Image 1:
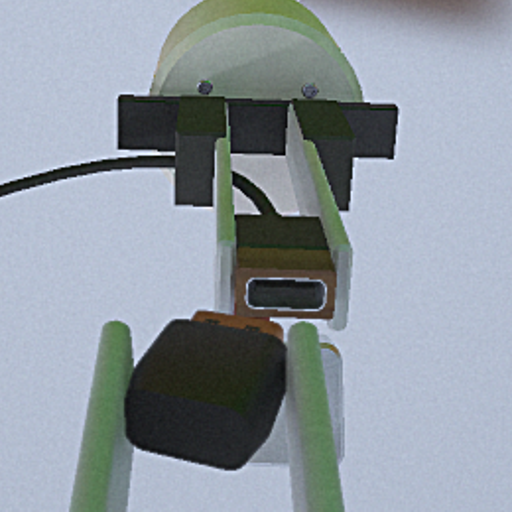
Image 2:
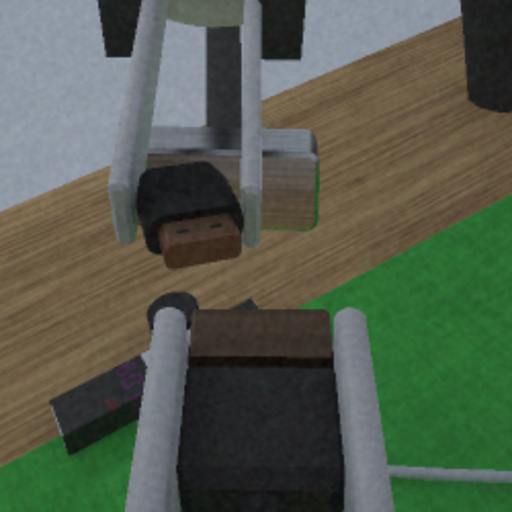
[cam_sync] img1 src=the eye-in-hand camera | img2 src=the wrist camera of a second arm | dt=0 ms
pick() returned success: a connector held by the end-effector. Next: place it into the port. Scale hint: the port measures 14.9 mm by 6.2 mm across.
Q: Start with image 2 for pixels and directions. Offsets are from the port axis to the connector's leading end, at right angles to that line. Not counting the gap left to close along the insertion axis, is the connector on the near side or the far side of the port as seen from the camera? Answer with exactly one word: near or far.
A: far
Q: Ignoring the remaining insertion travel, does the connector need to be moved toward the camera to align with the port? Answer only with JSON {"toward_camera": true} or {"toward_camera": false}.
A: {"toward_camera": true}
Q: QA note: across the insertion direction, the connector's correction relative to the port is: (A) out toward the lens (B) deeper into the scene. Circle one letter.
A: A
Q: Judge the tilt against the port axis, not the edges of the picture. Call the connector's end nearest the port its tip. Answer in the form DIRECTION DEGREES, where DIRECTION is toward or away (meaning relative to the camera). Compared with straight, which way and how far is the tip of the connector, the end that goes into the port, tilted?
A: toward 8
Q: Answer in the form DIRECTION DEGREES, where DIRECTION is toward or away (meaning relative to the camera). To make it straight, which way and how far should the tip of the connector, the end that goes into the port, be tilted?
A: away 8
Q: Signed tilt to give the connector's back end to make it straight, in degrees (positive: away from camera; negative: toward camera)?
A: -8°
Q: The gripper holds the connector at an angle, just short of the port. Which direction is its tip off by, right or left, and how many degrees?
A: Right, 17 degrees
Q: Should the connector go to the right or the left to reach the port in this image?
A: The right
